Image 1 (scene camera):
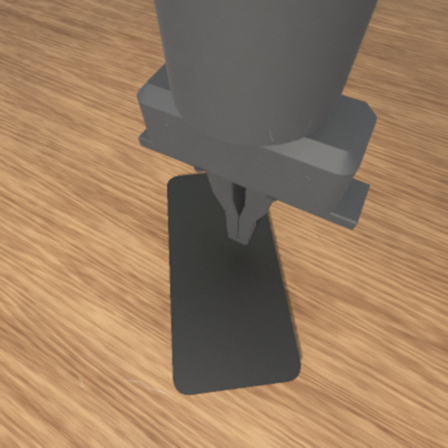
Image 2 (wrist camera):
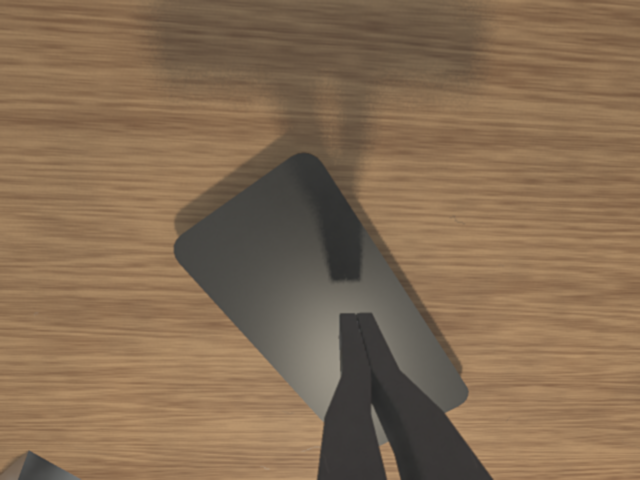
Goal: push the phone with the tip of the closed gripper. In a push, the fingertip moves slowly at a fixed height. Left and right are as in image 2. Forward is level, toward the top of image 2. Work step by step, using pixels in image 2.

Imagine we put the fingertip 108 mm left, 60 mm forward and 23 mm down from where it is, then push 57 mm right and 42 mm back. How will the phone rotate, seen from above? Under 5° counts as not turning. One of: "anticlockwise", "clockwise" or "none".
Center of mass: (336, 325)
Path: (78, 168) to (233, 263)
Looking along the push, its line passes 1 mm right of the center of mass.
That leaves almost no lever to turn it.
Answer: none
